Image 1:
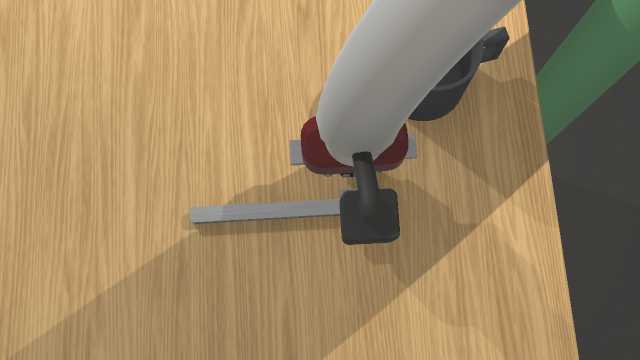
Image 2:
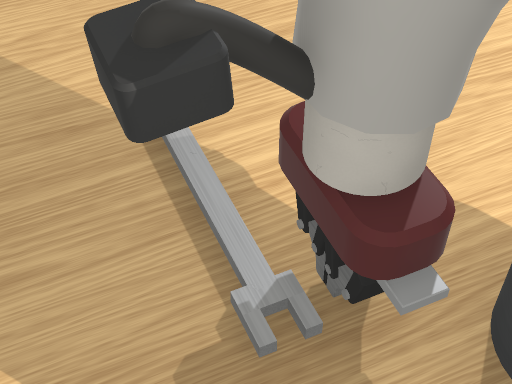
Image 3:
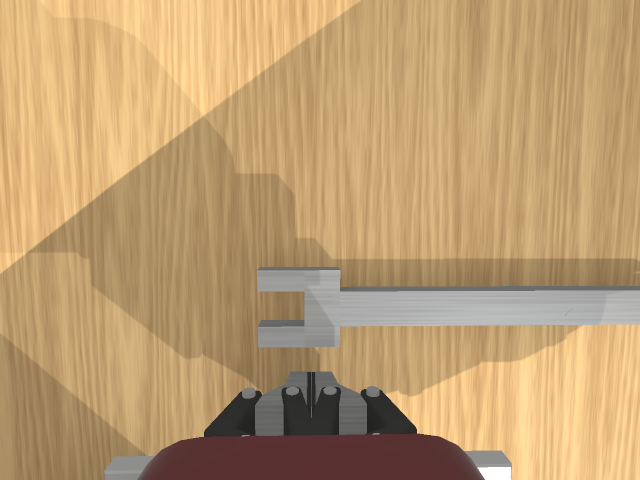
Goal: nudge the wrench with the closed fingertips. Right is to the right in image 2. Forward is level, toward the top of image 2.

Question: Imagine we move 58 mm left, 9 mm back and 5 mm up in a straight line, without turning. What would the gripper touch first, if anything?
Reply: The wrench
